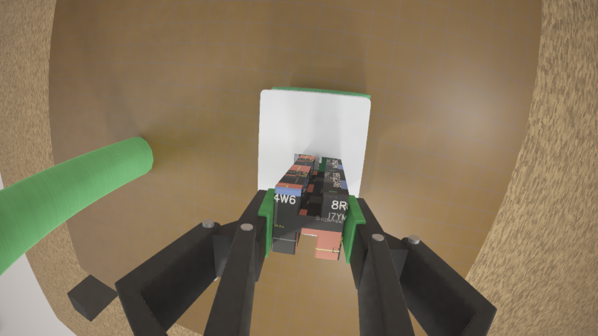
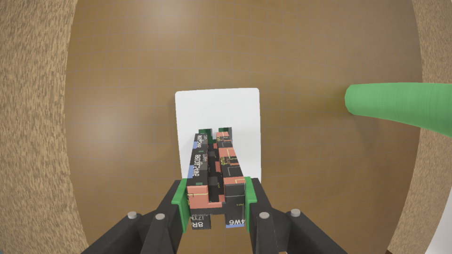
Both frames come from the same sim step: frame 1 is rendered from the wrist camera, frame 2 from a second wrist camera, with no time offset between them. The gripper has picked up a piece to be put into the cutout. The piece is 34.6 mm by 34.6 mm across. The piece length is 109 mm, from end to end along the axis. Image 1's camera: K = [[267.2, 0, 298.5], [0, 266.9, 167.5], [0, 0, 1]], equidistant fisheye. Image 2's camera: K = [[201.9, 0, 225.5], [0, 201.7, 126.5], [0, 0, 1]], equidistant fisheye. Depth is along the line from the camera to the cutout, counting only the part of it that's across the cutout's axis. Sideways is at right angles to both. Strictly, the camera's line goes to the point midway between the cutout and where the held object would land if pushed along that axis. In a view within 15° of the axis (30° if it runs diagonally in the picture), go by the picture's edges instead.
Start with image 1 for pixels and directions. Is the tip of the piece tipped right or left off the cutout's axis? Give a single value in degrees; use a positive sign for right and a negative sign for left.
-2
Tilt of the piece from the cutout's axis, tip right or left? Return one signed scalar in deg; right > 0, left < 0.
-2
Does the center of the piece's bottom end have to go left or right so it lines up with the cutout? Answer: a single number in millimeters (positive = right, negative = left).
-4
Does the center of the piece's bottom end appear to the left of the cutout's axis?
no
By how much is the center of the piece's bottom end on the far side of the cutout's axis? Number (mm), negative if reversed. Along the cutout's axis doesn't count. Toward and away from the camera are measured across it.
-3
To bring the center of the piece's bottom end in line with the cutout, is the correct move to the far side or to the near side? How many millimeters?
3 mm to the far side
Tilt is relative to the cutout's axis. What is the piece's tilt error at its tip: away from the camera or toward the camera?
The tip is off by 8° away from the camera.
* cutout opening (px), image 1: (313, 176)
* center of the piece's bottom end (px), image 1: (318, 176)
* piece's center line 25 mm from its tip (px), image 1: (317, 183)
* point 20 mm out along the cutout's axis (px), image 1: (310, 184)
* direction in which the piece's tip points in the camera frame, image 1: [0.12, -0.18, 0.98]
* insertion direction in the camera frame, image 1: [0.20, -0.30, 0.93]
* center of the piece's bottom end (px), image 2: (212, 147)
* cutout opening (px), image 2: (216, 144)
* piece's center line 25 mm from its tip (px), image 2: (212, 156)
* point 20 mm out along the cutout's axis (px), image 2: (218, 148)
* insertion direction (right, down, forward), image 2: [-0.16, -0.12, 0.98]
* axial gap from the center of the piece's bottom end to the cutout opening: 4 mm
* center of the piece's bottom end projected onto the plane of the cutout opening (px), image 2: (211, 146)
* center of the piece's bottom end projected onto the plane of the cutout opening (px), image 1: (319, 175)
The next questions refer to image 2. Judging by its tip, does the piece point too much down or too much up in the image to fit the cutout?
up
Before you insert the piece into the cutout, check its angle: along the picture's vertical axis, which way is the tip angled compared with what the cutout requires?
Up
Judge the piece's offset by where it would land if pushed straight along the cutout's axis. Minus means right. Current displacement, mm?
5 mm
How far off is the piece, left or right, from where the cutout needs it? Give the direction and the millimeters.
5 mm left
